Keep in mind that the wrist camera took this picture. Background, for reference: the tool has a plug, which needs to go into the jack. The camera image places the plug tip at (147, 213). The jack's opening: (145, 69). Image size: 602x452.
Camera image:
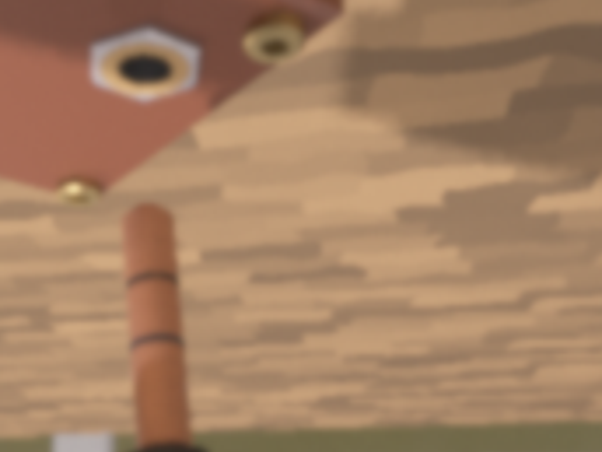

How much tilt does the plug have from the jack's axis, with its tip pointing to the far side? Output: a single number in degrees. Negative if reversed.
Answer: +8
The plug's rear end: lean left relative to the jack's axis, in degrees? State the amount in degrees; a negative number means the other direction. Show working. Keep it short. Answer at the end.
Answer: Tip at (147, 213)
20 mm back along its center line: (159, 373)
If it were straight, that would be at (145, 380)
The difference has a component of 13.8 px right
At about 8.63 px/mm, that's 13.8 / 8.63 = 1.6 mm
Its rear end leans asin(1.6 / 20) = 5° that way, so its tip points left
Answer: -5
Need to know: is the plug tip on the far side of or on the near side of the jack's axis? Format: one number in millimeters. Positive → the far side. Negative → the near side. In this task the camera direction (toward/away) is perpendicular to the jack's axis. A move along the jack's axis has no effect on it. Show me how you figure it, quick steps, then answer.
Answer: Tip at (147, 213), jack at (145, 69)
Gap along the axis ≈ 17.8 mm
Pushed straight in, it lands at (148, 67)
Its miss has a component of 2.6 px to the near side
Scale that way ≈ 4.8 px/mm
Offset = 2.6 / 4.8 = 0.5 mm
Answer: -0.5
